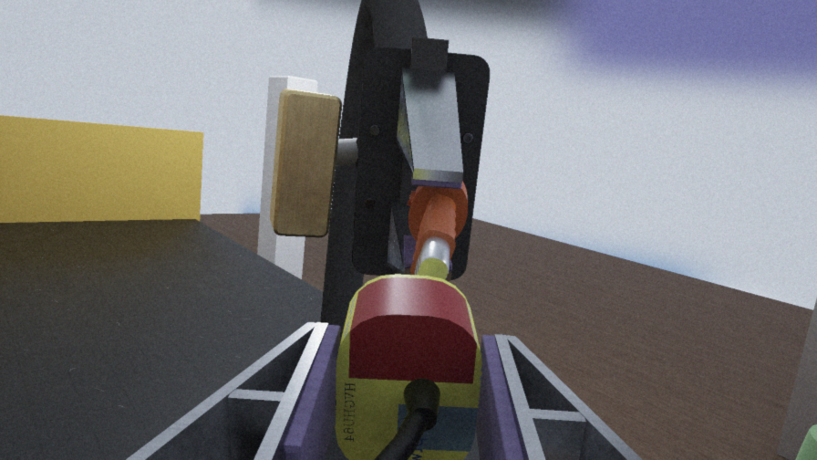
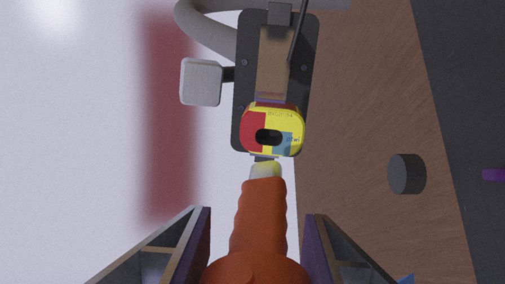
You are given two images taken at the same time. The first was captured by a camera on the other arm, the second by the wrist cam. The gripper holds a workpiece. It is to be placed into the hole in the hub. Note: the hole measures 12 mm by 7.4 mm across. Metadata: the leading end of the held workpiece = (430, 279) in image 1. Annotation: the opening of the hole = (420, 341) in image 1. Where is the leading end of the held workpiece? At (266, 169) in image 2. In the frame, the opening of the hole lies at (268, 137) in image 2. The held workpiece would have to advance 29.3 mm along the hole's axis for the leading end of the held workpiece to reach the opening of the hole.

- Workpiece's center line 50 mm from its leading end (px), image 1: (437, 217)
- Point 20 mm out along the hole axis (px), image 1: (418, 294)
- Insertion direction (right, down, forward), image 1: [0.00, 0.30, -0.95]
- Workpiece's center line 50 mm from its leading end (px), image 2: (255, 271)
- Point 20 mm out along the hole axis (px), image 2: (267, 152)
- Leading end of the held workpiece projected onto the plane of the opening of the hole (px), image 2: (268, 143)
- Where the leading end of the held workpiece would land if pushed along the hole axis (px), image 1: (436, 342)
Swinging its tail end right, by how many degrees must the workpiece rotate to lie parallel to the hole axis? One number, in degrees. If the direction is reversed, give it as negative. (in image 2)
0
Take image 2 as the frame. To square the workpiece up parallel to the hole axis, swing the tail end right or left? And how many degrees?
0 degrees
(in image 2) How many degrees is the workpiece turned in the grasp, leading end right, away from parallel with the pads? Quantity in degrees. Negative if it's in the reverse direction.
2
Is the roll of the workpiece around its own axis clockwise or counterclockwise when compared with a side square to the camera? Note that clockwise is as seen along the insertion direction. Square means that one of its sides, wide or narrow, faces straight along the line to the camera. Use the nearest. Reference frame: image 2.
Counterclockwise
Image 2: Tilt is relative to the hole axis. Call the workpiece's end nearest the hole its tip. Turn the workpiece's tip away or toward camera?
away
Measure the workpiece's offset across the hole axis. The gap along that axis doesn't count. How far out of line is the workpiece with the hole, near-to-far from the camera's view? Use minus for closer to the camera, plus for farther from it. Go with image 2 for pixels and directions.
+3 mm
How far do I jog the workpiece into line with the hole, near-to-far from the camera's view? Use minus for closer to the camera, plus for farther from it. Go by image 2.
-3 mm
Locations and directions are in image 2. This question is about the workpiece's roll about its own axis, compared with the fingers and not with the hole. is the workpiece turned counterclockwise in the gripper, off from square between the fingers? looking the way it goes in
yes
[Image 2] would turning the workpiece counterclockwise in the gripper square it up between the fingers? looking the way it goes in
no
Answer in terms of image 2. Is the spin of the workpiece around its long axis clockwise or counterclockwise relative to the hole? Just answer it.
Counterclockwise
